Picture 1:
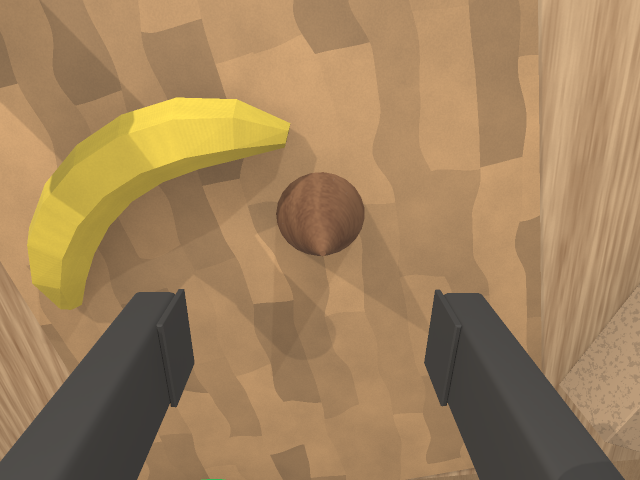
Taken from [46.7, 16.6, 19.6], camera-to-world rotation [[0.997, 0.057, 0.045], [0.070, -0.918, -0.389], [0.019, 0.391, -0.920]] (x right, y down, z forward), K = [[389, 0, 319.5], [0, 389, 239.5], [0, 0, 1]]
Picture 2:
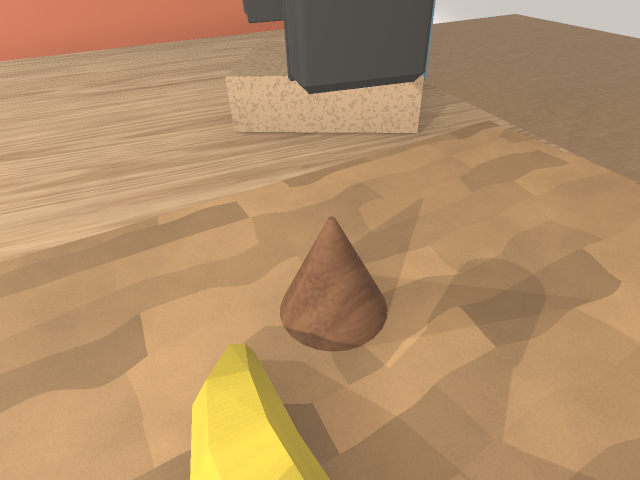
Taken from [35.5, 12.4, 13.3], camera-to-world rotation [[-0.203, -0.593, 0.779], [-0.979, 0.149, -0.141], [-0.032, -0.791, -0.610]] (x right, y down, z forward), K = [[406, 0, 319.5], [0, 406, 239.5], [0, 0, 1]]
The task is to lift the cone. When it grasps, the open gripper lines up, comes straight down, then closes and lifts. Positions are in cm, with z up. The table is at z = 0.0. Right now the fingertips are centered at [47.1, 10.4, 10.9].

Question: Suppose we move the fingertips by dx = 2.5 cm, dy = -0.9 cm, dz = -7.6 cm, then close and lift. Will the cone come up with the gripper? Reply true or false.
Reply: true
